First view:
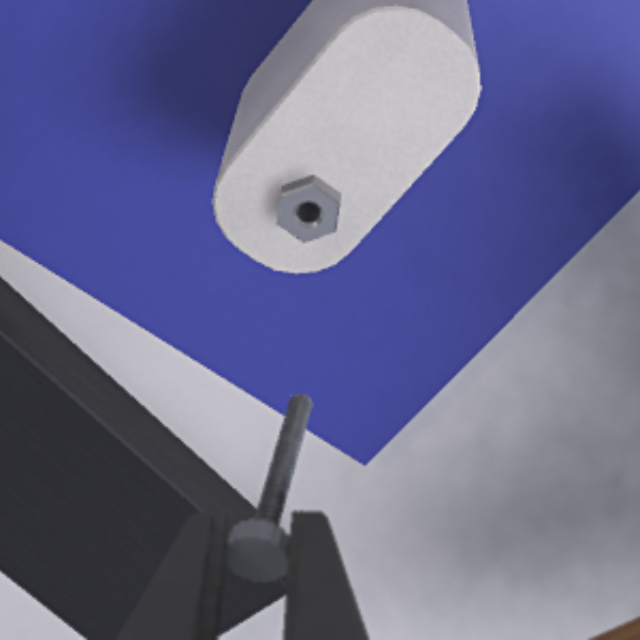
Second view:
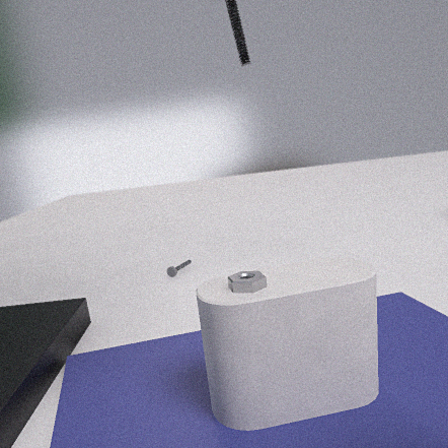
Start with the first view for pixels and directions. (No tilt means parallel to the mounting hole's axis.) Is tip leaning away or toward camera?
toward

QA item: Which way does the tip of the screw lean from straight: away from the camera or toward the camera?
The tip leans 6° toward the camera.

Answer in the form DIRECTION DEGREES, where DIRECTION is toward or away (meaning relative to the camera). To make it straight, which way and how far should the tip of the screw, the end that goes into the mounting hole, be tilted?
away 6

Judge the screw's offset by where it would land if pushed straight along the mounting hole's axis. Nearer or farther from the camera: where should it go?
farther

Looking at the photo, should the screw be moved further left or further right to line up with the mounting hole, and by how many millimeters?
Further left, 2 mm

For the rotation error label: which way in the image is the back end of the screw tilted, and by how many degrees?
Left, 7°

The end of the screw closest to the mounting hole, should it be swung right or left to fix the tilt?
It should be swung left.

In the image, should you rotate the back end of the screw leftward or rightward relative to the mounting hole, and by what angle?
Rightward, 7°
